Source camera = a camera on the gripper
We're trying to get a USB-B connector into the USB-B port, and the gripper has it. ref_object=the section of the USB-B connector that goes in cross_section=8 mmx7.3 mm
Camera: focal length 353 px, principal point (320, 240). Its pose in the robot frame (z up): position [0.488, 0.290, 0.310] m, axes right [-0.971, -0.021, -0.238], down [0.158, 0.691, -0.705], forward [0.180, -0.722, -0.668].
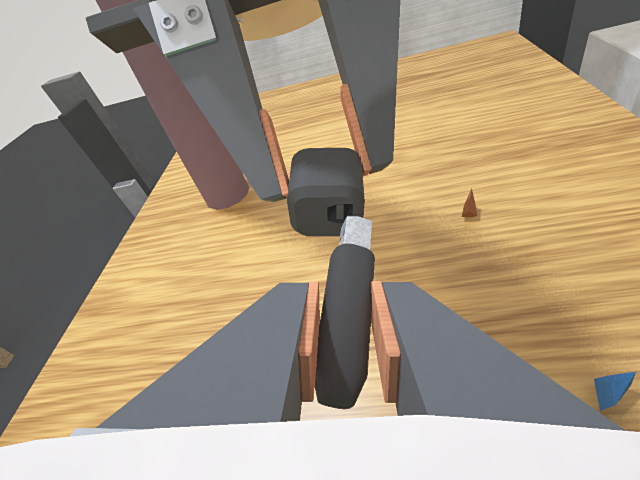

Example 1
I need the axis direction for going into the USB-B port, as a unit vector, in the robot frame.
[-0.03, -0.99, 0.12]
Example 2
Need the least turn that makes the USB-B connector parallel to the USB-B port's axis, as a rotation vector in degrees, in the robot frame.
[-1, 1, 7]
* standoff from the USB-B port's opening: 4.1 mm
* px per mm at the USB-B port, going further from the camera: 2.2
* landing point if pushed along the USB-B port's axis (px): (355, 214)
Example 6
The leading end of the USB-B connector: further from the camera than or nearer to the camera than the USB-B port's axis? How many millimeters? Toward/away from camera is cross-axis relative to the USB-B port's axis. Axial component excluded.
further, 0.7 mm
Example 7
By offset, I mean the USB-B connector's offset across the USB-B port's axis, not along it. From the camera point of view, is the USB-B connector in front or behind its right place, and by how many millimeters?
Behind, 0.7 mm
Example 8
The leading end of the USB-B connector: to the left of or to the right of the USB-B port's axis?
right
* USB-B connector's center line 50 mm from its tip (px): (336, 401)
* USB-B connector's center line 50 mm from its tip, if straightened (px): (365, 403)
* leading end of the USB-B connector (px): (355, 224)
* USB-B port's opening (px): (339, 214)
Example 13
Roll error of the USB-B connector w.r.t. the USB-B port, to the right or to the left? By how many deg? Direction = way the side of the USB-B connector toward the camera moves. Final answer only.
right, 17°
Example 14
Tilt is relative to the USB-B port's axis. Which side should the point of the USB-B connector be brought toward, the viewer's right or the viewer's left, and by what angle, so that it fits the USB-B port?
The viewer's left, 7°
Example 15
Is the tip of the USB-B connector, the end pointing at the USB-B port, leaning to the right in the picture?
Yes
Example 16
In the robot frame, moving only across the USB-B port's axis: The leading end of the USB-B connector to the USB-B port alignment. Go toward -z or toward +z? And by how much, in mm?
+z, 1.4 mm
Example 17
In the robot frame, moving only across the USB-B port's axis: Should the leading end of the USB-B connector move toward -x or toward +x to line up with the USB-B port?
+x
